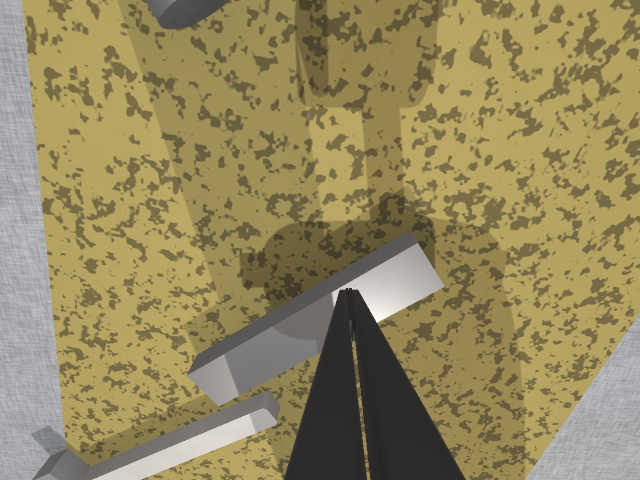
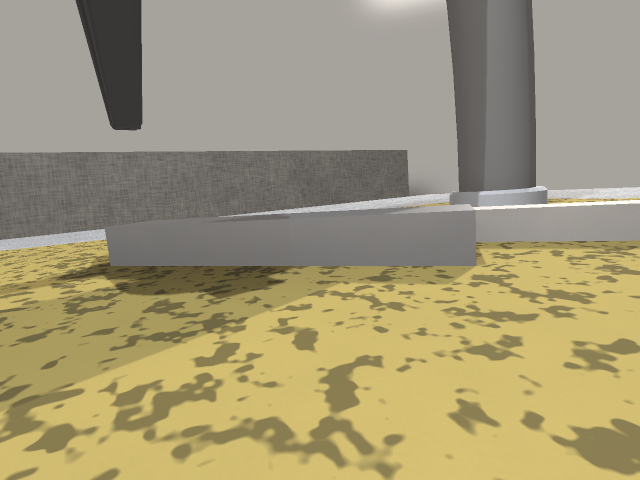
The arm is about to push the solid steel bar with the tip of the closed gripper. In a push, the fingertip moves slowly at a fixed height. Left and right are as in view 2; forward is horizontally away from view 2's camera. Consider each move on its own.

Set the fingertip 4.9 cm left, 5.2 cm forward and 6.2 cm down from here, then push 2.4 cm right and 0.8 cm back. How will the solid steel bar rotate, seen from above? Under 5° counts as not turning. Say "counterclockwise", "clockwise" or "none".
none

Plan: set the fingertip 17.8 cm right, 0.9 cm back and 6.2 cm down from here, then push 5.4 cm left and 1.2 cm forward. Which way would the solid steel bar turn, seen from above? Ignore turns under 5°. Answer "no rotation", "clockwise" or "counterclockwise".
no rotation

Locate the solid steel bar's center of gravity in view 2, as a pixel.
(275, 237)
